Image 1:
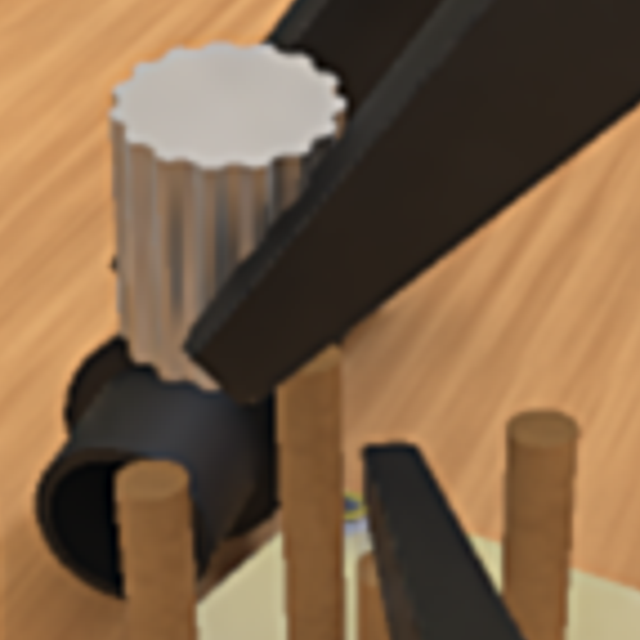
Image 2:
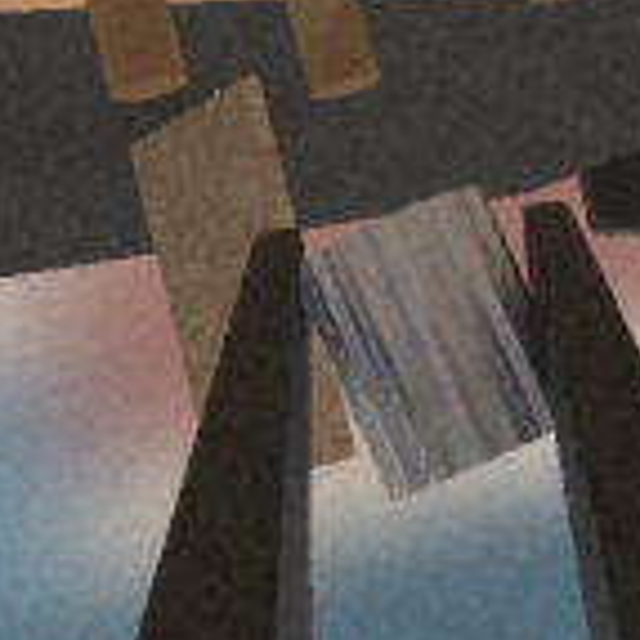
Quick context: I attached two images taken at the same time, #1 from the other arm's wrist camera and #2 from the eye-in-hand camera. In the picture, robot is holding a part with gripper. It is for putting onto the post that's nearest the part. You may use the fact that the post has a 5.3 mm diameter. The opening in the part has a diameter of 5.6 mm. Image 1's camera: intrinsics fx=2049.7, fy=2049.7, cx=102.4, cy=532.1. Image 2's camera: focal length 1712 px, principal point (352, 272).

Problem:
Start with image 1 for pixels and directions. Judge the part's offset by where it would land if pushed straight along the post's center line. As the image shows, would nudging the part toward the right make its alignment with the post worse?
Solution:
Yes

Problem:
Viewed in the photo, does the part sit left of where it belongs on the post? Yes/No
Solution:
No

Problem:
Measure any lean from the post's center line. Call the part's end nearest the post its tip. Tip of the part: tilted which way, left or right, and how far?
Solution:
3° to the left

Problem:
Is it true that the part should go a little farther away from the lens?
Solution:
No

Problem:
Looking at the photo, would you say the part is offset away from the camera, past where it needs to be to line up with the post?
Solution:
Yes

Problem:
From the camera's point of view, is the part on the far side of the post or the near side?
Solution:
The far side

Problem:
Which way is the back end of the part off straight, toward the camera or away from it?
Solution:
Toward the camera, by 9°.

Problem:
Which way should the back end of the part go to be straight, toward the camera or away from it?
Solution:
Away from the camera, by 9°.
